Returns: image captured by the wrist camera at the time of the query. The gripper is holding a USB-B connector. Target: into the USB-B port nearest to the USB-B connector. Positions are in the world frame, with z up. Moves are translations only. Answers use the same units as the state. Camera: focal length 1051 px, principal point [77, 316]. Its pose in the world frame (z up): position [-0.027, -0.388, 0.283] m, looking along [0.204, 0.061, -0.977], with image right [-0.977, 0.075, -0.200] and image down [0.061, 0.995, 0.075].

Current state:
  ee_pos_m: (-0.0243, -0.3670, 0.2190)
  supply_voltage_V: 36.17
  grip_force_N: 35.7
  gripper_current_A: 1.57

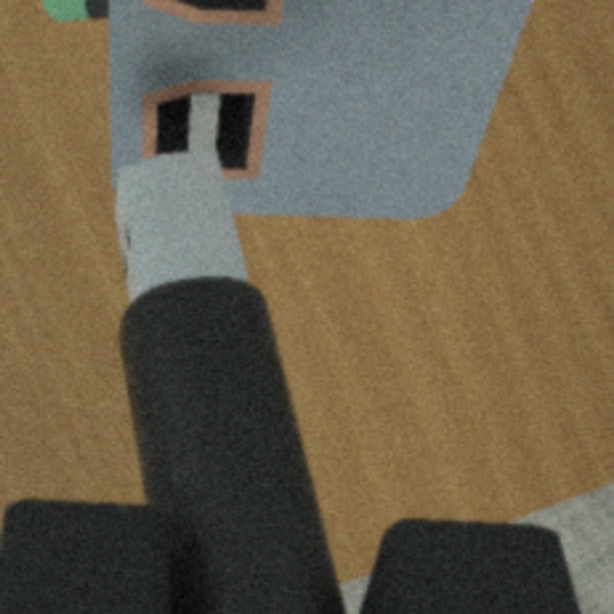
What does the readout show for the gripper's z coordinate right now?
0.2190 m
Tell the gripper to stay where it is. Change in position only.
(0.0000, 0.0000, 0.0000)
